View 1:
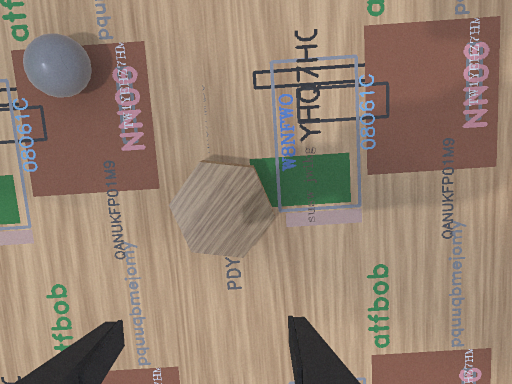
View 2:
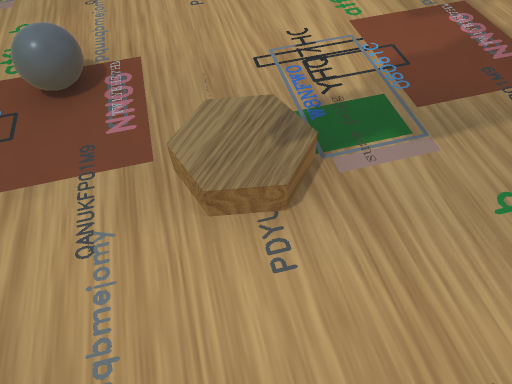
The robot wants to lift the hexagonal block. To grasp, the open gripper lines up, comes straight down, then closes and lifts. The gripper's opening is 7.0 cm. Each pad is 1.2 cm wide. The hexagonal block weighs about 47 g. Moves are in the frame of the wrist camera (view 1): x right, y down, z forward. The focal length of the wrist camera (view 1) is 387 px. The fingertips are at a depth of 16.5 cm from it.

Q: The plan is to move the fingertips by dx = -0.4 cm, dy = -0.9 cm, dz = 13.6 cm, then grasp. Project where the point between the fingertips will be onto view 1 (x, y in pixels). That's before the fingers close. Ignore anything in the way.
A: (224, 256)

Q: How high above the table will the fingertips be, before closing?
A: 0.6 cm

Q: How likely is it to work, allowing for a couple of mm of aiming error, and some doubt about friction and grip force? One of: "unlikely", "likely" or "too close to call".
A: unlikely

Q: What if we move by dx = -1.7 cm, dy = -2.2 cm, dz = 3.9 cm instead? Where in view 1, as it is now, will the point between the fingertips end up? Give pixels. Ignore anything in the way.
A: (183, 261)

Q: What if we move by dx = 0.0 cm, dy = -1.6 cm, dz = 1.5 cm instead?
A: (210, 284)

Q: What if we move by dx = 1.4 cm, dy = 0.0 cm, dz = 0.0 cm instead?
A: (238, 330)

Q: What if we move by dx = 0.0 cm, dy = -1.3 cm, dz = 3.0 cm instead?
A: (213, 283)
